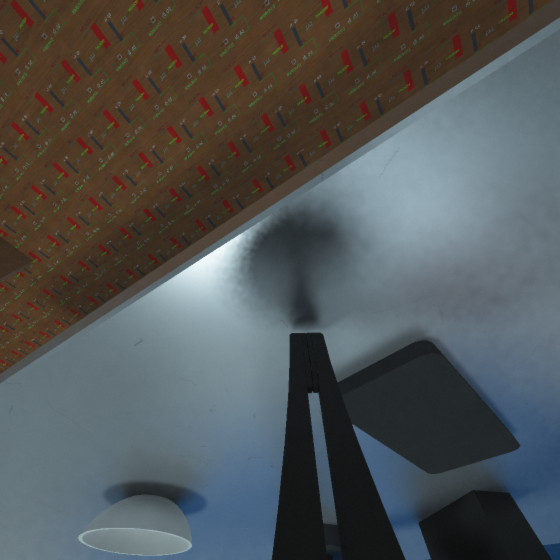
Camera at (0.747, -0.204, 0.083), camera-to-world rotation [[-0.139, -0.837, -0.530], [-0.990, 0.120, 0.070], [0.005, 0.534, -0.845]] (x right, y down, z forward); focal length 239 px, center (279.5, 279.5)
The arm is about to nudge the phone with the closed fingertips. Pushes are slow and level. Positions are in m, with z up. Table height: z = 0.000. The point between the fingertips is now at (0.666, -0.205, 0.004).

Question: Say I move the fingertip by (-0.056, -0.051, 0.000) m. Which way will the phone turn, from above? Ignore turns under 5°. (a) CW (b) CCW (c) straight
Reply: c

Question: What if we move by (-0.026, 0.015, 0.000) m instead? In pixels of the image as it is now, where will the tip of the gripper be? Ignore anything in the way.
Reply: (280, 373)

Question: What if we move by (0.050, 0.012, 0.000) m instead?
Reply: (260, 238)
